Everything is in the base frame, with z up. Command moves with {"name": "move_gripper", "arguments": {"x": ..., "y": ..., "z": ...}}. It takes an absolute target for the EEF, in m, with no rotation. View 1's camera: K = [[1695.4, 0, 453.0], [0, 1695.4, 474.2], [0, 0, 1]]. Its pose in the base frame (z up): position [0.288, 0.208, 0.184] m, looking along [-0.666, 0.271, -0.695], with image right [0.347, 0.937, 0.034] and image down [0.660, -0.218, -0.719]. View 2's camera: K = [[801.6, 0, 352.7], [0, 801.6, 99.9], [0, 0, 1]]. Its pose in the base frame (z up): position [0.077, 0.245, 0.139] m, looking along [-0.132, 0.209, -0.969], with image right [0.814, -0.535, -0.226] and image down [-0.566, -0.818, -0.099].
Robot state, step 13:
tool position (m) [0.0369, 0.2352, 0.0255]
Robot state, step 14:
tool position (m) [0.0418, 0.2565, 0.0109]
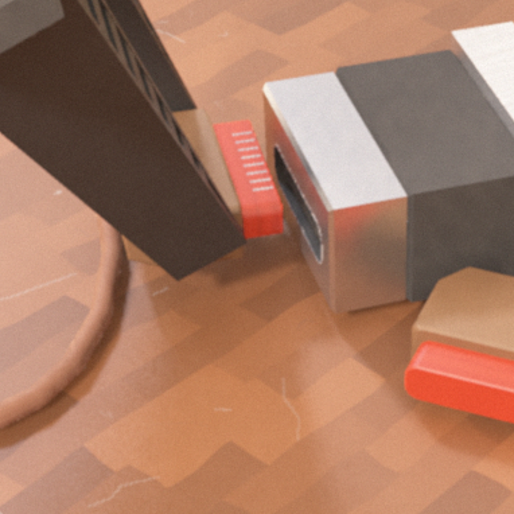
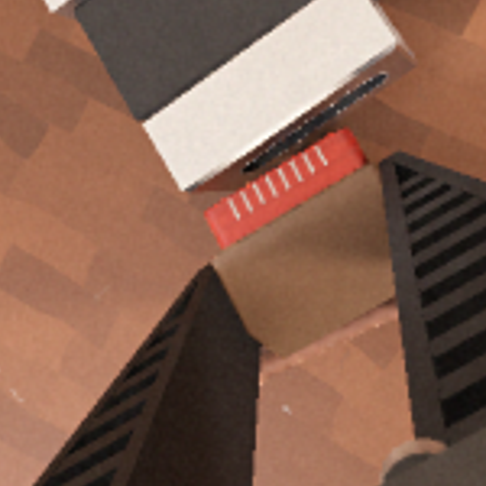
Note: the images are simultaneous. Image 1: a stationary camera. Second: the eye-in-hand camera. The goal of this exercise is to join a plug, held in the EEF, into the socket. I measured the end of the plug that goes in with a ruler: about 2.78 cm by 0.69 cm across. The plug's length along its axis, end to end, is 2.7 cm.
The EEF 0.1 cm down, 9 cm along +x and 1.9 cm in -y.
{"name": "move_gripper", "arguments": {"x": 0.1318, "y": 0.2375, "z": 0.0099}}
